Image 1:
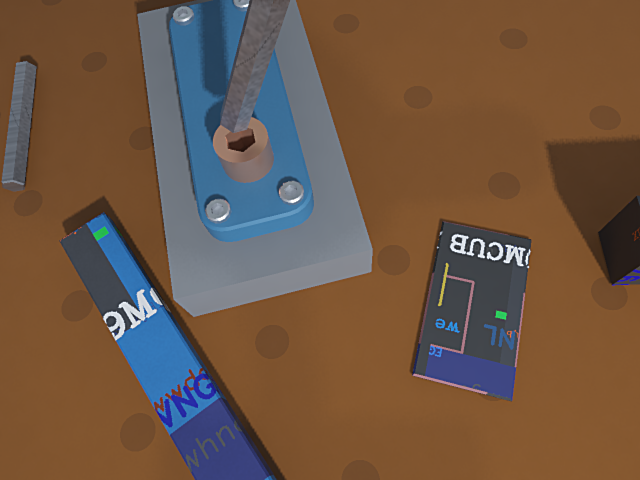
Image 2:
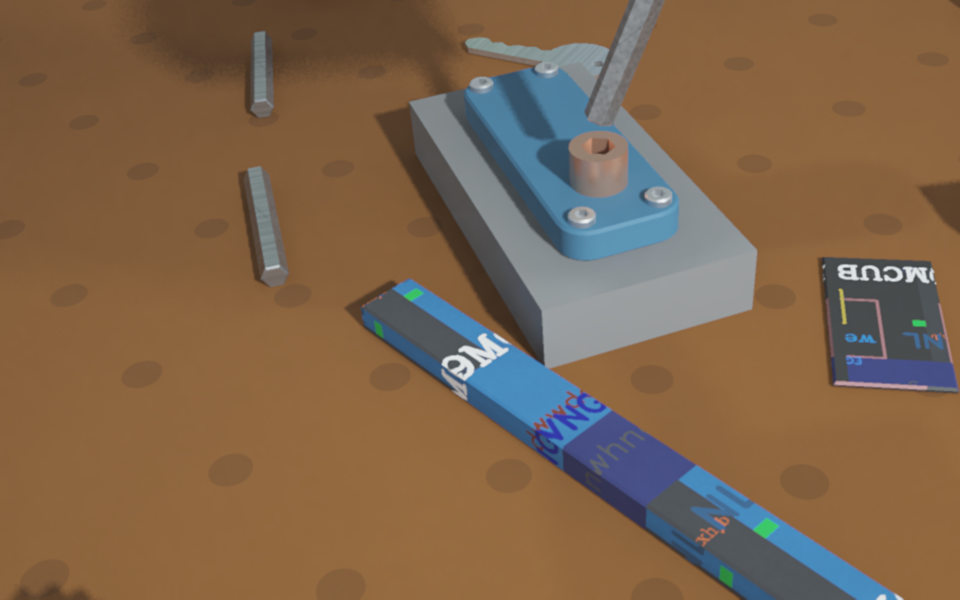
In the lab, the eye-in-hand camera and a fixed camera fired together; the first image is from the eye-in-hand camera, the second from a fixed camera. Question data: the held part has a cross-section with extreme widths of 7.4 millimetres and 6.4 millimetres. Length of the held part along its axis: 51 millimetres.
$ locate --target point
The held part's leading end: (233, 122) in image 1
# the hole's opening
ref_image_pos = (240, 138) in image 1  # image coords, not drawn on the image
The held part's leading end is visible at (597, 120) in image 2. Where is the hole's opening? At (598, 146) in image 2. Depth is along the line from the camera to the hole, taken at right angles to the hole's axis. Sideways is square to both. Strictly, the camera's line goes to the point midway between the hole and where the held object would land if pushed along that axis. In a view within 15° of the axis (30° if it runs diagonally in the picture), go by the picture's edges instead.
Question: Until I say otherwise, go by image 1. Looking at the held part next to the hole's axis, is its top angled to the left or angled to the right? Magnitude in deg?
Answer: Right, 24°
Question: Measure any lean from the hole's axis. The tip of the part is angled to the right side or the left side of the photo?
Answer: It is angled to the left side.
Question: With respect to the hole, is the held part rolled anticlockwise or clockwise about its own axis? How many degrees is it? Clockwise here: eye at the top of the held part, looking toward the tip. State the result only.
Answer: Clockwise, 12°
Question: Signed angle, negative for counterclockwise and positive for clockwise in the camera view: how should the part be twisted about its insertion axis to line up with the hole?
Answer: -12°
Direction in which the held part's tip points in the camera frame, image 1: [-0.33, 0.45, 0.83]
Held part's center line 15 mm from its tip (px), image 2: (621, 61)
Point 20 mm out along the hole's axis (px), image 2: (597, 69)
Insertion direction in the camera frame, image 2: [0.08, 0.78, 0.62]
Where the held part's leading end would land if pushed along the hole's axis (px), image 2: (598, 146)
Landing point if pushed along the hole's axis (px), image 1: (239, 139)
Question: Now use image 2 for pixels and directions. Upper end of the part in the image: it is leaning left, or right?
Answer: right
